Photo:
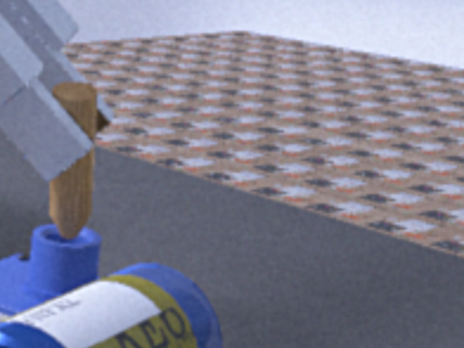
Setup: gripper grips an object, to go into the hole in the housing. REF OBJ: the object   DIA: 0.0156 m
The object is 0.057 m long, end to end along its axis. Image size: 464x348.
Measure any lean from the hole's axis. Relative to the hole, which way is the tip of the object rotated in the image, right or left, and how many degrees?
Right, 3 degrees
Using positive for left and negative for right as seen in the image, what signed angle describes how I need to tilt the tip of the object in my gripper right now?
3°
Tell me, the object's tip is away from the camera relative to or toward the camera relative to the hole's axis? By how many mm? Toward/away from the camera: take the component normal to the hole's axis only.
Hard to tell from this view: somewhere between 7 mm toward and 5 mm away. I'd look again from closer, or from another side.
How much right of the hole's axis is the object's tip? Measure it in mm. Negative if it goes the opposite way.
1
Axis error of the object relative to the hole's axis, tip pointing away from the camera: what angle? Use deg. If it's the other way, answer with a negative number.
12
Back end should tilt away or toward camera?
away
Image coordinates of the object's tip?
(69, 233)
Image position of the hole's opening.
(67, 235)
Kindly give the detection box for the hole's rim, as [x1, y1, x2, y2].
[45, 228, 89, 242]
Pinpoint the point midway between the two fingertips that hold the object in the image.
(82, 148)
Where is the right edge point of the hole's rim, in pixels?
(89, 237)
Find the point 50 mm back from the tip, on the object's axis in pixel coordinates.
(74, 108)
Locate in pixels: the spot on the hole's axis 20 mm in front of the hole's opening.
(72, 183)
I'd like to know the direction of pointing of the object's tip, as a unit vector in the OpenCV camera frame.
[-0.03, 0.81, 0.59]
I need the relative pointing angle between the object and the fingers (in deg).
46°
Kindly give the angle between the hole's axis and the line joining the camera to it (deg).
72°
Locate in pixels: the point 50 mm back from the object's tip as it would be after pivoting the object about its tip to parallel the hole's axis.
(82, 99)
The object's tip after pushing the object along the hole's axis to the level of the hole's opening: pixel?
(69, 239)
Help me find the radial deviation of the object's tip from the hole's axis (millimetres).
4 mm
